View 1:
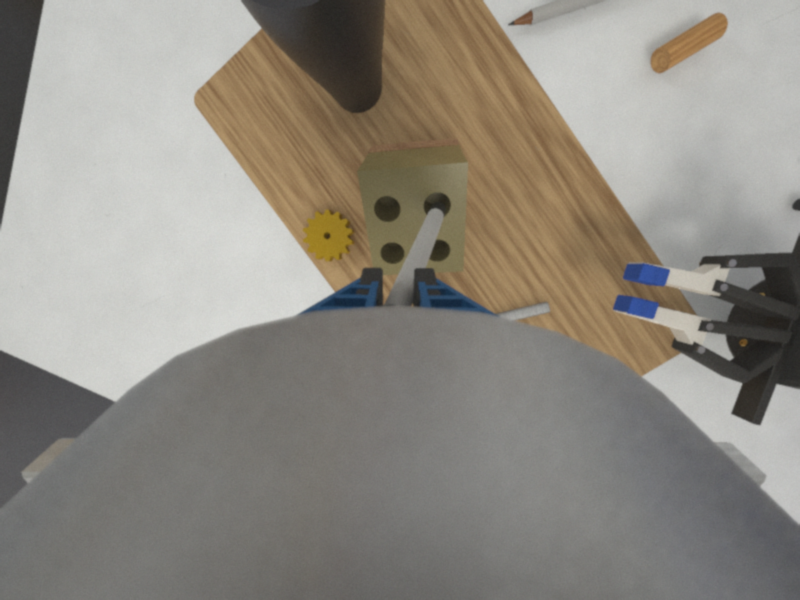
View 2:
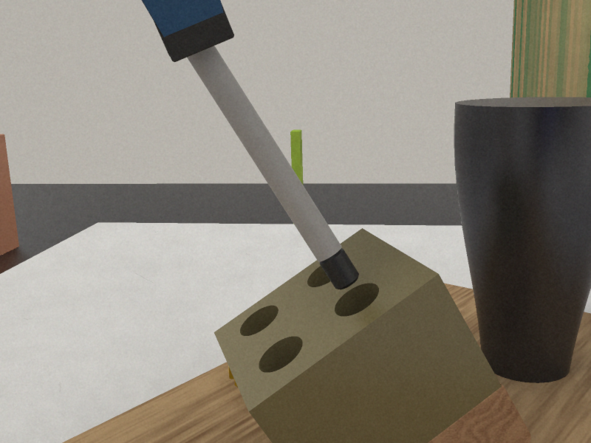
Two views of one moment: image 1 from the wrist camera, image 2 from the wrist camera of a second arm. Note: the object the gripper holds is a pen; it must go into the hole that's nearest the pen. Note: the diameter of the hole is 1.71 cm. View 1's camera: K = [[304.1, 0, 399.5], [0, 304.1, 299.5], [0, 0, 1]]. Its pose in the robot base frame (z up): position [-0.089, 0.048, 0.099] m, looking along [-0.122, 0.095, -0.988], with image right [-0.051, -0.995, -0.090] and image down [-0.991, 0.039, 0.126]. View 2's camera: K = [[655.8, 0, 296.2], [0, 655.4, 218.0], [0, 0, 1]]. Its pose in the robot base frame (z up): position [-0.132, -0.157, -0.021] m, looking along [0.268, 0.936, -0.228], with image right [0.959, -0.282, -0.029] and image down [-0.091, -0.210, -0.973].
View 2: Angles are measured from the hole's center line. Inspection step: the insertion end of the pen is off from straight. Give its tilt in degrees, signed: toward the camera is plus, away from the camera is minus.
11°
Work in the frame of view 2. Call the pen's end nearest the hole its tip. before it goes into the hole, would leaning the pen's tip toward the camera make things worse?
yes
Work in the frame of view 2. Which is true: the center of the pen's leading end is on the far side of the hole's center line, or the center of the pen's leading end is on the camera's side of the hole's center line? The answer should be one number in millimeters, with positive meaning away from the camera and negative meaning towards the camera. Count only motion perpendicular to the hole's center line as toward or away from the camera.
-1
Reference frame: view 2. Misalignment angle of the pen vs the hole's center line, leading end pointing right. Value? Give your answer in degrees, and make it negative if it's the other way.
1
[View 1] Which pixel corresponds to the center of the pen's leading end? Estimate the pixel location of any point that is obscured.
(438, 209)
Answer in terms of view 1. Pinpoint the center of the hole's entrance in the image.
(437, 206)
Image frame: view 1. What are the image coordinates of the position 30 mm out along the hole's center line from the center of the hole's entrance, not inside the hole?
(439, 225)
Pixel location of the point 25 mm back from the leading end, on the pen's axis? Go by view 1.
(431, 225)
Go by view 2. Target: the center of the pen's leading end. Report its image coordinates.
(348, 283)
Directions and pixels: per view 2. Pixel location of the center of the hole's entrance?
(356, 299)
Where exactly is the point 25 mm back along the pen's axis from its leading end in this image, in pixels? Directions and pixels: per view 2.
(309, 221)
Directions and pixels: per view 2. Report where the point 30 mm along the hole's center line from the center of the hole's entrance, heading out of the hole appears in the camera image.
(312, 229)
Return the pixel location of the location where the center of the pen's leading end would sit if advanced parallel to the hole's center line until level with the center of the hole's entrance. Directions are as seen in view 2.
(358, 299)
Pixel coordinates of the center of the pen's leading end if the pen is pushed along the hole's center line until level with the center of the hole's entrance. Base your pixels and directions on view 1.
(438, 205)
